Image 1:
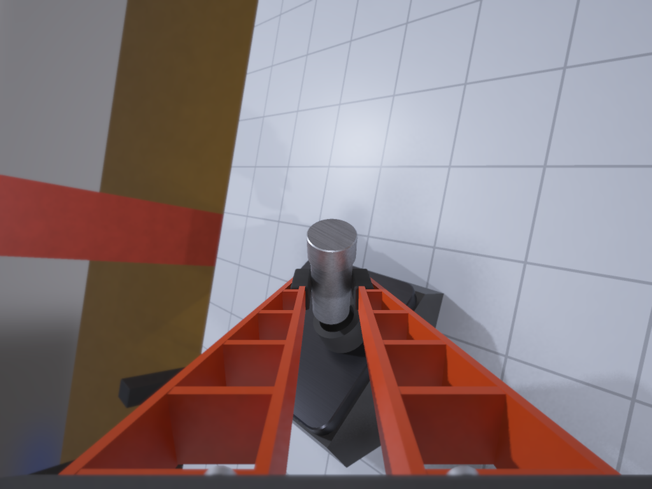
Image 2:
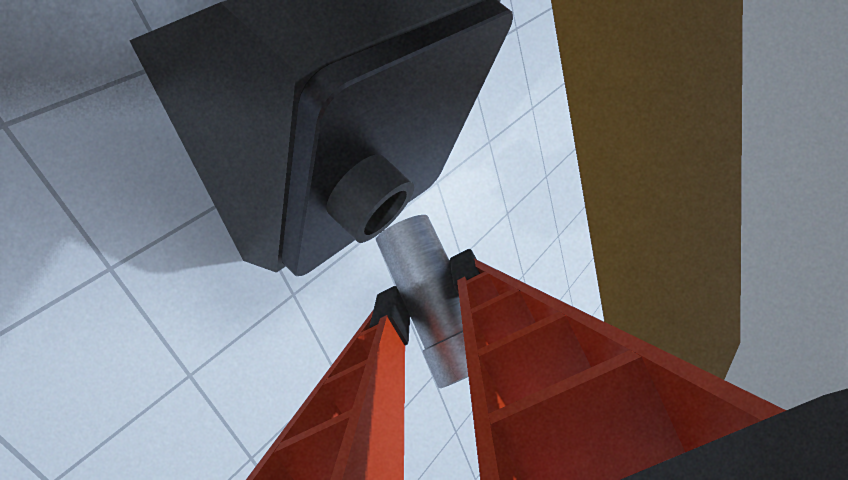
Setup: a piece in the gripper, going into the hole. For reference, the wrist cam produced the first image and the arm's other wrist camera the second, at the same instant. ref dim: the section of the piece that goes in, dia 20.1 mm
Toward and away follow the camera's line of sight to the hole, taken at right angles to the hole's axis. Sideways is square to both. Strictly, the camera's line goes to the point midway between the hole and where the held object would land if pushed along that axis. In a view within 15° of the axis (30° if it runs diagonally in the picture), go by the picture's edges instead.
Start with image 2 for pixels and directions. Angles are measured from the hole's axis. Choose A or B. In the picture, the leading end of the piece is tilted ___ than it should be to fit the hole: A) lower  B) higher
B
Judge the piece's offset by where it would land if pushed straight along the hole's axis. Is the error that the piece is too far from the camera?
No
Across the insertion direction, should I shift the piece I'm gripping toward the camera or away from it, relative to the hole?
I should shift it away from the camera.
